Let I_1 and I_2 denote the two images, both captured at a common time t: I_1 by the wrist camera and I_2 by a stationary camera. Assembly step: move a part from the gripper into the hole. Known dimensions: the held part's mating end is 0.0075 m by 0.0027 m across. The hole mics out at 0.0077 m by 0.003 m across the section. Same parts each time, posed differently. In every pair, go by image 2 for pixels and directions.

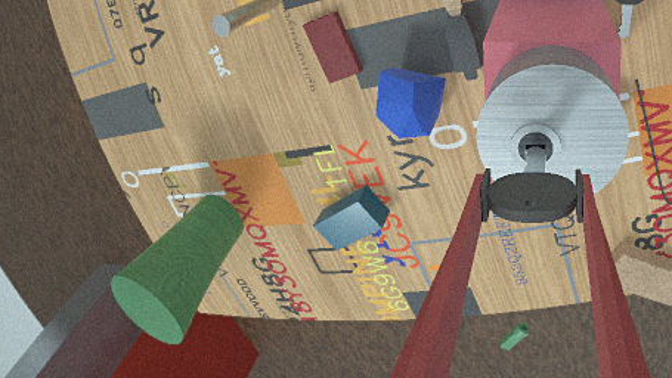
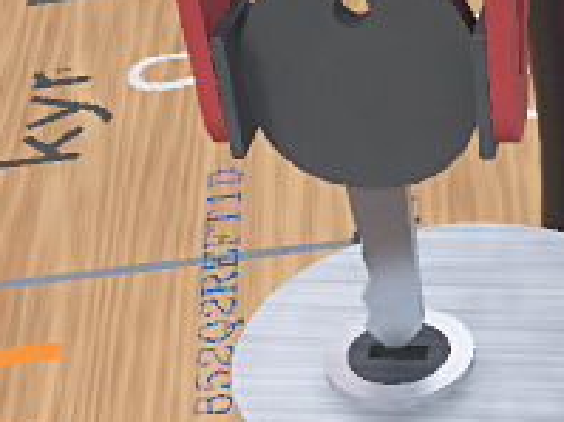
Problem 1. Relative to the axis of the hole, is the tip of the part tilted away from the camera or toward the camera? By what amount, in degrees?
0.0°
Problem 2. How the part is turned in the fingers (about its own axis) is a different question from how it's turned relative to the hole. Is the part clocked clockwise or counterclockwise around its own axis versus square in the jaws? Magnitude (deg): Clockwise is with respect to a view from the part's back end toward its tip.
0.0°
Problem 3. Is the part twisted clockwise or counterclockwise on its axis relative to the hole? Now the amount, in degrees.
0.0°
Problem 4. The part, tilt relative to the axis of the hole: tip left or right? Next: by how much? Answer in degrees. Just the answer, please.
0.0°
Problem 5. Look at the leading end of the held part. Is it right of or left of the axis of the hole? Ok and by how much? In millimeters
0.0 mm
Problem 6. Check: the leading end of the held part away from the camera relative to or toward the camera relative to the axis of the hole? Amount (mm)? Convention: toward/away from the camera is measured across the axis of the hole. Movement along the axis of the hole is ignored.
0.0 mm
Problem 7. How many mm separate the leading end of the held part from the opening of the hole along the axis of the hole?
1.9 mm

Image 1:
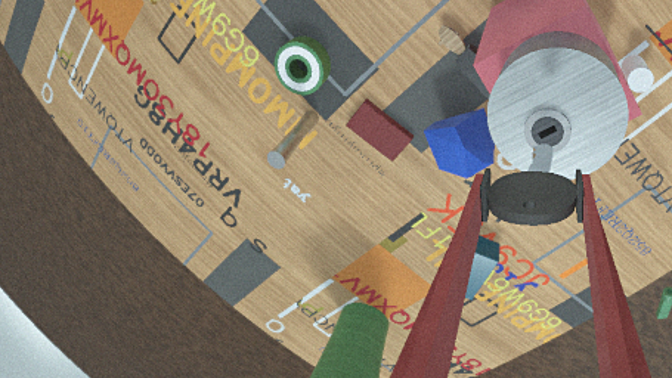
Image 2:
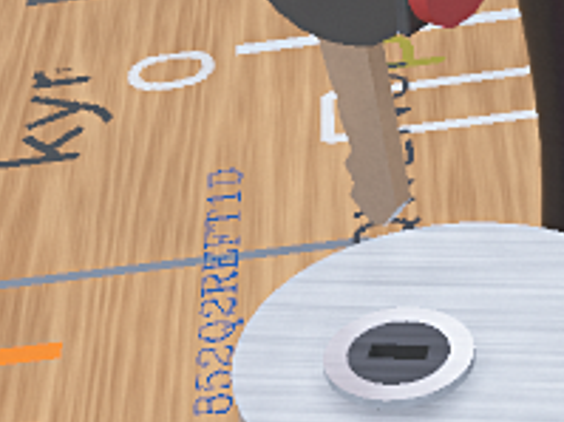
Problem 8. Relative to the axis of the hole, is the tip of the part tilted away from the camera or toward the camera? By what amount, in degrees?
Toward, 1.1°
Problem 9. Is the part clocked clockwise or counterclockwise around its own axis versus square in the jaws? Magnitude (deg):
Counterclockwise, 0.1°
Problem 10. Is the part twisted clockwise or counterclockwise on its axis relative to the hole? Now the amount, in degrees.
Clockwise, 28.6°
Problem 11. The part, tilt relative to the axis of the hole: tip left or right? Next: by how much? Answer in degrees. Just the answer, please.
Right, 3.5°
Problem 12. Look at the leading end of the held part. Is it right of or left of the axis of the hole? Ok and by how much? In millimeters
Right, 0.3 mm
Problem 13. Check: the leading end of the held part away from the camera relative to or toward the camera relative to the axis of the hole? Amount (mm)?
Away, 1.4 mm
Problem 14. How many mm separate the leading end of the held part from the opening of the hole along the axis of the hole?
19.0 mm

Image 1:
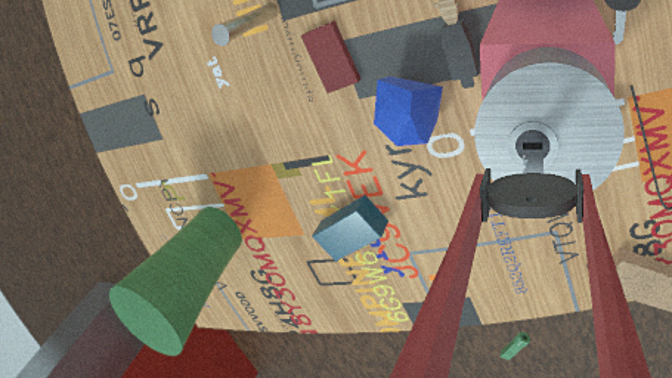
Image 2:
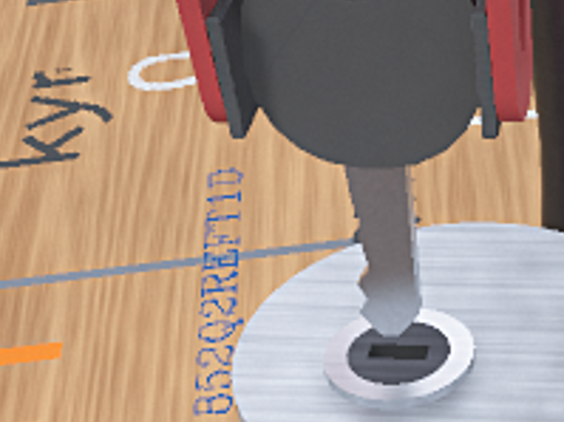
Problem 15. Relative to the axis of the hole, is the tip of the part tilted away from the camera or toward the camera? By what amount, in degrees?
Toward, 1.8°
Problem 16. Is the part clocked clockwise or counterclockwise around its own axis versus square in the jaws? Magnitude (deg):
0.0°
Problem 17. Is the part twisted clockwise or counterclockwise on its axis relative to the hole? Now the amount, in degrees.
Clockwise, 0.8°
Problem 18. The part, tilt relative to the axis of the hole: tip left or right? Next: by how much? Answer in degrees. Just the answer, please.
Left, 1.3°
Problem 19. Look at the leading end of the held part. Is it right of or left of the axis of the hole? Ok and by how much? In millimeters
Left, 0.3 mm
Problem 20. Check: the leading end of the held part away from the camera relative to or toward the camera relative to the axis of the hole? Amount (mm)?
Toward, 1.9 mm
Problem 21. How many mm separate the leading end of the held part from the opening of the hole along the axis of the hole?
5.0 mm

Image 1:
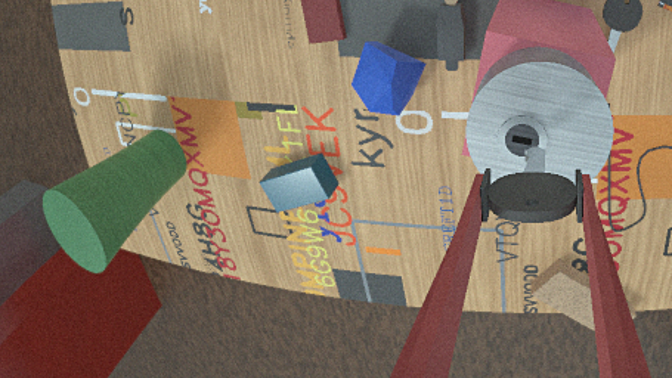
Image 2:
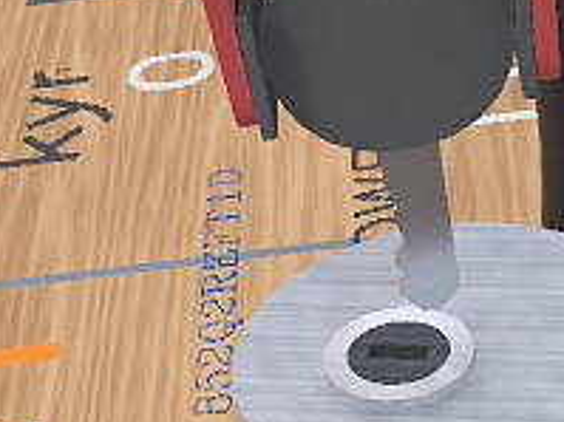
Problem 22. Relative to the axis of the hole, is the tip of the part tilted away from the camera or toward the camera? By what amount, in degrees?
Away, 2.2°
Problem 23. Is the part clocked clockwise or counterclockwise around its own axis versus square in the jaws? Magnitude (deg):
0.0°
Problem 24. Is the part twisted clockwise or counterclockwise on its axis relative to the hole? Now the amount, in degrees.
Counterclockwise, 12.8°
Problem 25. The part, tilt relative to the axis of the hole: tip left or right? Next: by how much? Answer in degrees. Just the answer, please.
Right, 2.8°
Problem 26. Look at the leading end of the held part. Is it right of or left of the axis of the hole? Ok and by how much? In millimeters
Right, 5.0 mm
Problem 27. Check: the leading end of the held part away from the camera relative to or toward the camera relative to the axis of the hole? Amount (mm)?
Toward, 1.4 mm
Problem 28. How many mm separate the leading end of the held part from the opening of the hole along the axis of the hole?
7.9 mm

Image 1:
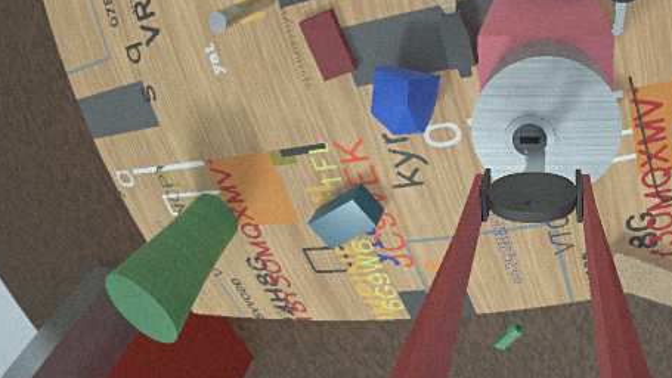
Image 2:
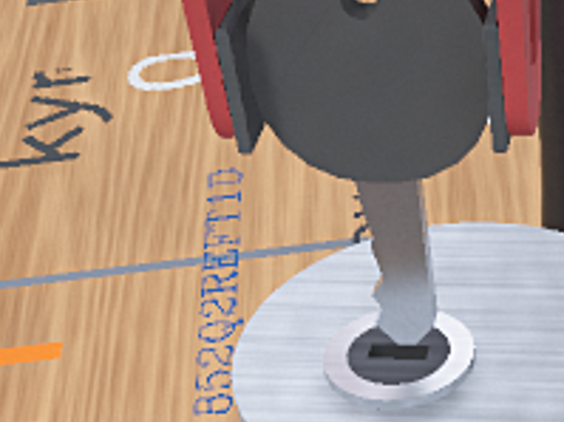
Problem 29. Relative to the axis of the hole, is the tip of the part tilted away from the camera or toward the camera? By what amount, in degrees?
Away, 0.3°
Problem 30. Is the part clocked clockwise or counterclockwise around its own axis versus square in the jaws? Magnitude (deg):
0.0°
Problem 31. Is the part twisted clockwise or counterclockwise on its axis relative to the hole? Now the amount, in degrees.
Counterclockwise, 0.1°
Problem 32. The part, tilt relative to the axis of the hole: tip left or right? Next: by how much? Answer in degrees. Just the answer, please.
Right, 0.7°
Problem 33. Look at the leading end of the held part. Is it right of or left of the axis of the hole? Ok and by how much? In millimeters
Right, 1.6 mm
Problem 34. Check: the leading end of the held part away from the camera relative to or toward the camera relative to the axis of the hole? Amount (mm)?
Toward, 3.0 mm
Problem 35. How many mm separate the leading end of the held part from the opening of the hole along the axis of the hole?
4.3 mm
